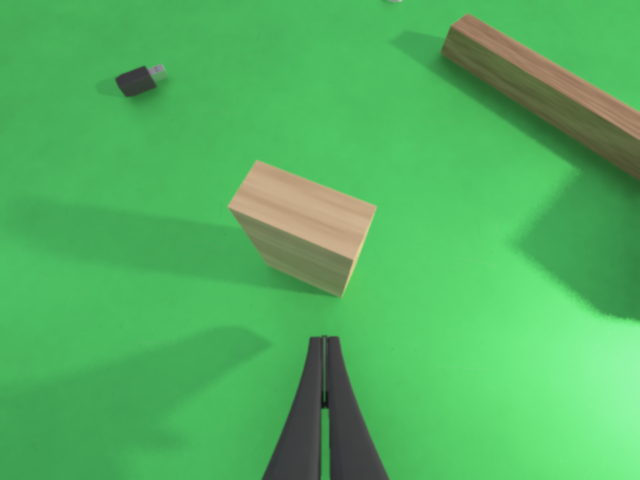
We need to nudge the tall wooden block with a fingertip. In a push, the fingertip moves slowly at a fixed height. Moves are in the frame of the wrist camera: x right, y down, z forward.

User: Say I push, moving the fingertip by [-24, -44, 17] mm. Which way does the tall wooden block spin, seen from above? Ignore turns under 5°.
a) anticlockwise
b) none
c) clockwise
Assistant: c

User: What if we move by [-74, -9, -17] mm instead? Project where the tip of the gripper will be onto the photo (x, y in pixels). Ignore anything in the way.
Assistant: [157, 337]

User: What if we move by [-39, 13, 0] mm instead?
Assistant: [246, 369]

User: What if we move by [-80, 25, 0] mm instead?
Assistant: [166, 392]
